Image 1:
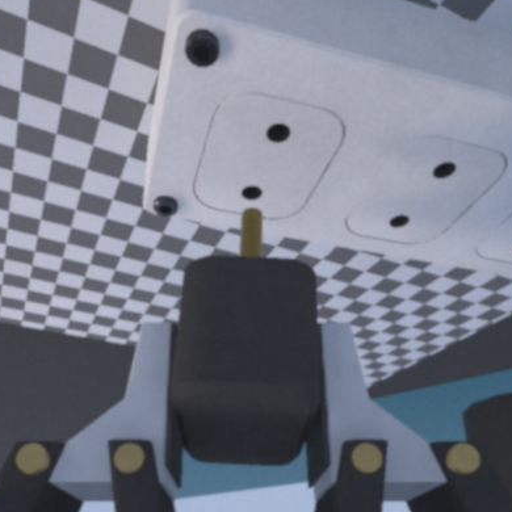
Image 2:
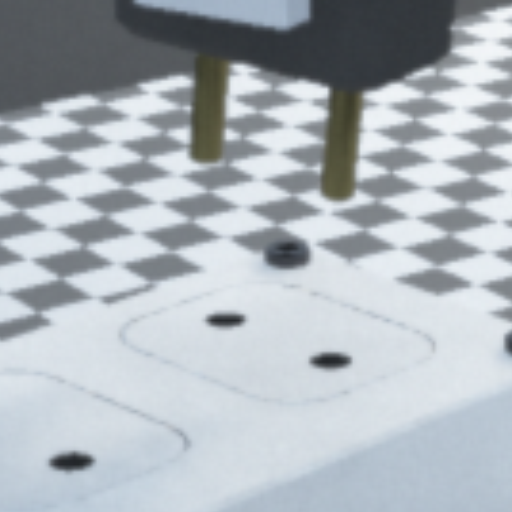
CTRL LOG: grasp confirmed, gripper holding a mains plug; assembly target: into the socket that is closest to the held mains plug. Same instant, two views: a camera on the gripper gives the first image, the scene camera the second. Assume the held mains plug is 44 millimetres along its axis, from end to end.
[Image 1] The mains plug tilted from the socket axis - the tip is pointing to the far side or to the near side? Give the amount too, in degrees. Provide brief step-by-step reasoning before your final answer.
If it were straight, the mains plug would be seen about 54° from end-on
It's seen about 49° from end-on
Its back end leans 54 - 49 = 5° to the near side, so its tip points to the far side
Answer: Far side, 5°
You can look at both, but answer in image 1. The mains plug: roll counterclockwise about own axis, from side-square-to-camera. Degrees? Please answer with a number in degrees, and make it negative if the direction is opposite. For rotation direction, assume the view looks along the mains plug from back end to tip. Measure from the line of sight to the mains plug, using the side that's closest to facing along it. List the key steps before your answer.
Across its tip, its midline runs from [241, 244] to [260, 245]
Square to the camera, that would run from [241, 244] to [260, 245]
So it's rolled about 0°
Answer: 0
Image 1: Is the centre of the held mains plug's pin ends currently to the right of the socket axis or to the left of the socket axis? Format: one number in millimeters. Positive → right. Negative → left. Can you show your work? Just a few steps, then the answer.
Tip at [250, 244], socket at [264, 165]
Gap along the axis ≈ 19.9 mm
Pushed straight in, it lands at [249, 173]
Its miss has a component of 14.8 px left
Scale that way ≈ 4.32 px/mm
Offset = 14.8 / 4.32 = 3.4 mm
Answer: -3.4
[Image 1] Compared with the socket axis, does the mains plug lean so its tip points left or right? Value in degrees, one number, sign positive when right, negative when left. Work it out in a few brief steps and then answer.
Tip at [250, 244]
30 mm back along its center line: [245, 365]
If it were straight, that would be at [252, 371]
The difference has a component of 6.5 px left
At about 5.11 px/mm, that's 6.5 / 5.11 = 1.3 mm
Its back end leans asin(1.3 / 30) = 2° that way, so its tip points right
Answer: 2
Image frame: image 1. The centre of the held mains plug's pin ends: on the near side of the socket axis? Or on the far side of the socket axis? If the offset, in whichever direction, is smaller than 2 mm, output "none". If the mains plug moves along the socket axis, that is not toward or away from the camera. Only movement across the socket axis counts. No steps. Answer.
Far side
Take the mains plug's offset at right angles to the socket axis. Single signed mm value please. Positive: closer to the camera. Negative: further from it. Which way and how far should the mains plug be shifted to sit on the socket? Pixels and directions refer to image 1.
2.5
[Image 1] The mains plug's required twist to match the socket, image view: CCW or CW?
CW
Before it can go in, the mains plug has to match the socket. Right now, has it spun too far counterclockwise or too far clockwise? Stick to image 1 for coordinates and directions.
counterclockwise
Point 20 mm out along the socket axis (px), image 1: [266, 237]
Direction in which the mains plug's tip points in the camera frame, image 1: [0.05, -0.89, 0.45]
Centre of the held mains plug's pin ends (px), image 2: [270, 179]
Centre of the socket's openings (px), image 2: [277, 340]
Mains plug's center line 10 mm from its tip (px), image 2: [277, 103]
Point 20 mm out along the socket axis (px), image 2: [275, 190]
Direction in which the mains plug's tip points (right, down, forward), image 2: [-0.12, 0.93, 0.34]
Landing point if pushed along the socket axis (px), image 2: [272, 327]
